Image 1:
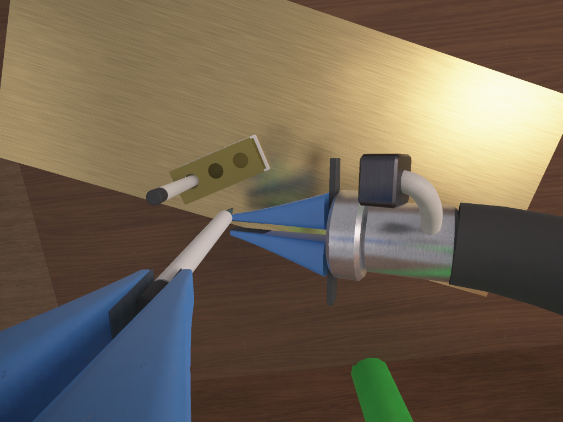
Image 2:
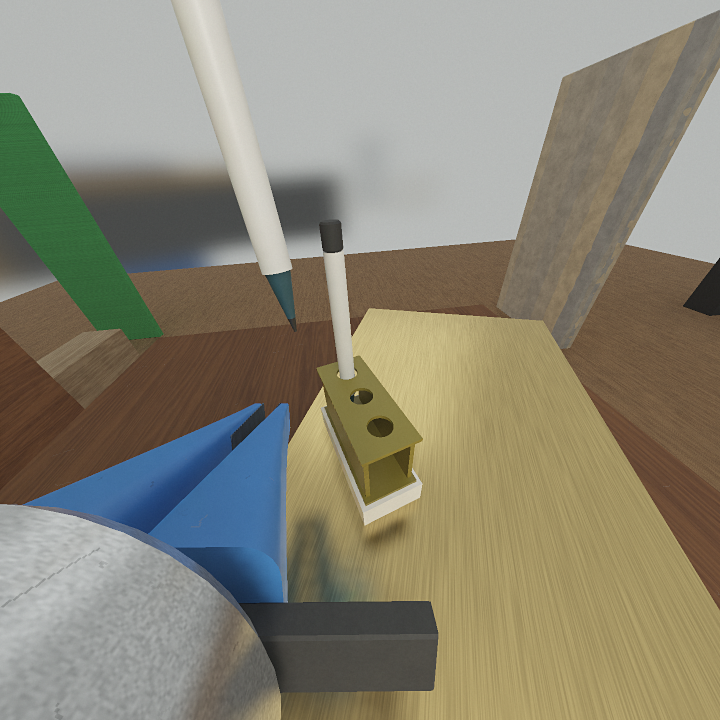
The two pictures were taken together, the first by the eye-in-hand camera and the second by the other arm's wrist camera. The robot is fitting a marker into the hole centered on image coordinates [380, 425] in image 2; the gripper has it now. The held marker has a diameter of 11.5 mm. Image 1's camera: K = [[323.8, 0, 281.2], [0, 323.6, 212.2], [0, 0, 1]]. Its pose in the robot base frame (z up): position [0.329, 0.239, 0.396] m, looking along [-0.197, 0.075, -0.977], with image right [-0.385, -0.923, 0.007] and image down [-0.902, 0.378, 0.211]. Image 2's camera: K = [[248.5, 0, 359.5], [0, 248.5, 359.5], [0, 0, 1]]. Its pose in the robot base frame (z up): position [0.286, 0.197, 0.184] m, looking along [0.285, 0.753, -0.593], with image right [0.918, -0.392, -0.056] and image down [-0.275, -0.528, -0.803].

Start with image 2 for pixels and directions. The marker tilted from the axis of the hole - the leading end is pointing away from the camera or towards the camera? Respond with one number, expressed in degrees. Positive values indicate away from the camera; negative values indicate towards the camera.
-6

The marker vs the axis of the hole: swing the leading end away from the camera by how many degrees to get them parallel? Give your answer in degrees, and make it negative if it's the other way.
6

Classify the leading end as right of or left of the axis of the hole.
Left

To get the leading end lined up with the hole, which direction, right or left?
Right

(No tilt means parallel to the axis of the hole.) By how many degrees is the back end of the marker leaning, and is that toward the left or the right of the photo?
4°, toward the left.

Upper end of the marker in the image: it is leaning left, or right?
left

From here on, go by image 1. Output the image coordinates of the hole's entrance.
(240, 160)

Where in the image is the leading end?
(232, 208)

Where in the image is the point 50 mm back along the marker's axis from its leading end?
(215, 228)

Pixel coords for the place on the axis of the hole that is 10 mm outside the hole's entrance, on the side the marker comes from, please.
(239, 161)

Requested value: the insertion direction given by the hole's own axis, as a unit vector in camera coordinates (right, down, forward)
[-0.01, -0.21, 0.98]

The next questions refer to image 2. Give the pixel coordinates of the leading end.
(295, 331)

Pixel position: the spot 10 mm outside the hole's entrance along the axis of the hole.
(379, 414)

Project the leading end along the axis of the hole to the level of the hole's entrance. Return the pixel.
(319, 429)

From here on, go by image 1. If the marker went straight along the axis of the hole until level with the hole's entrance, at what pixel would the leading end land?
(241, 195)
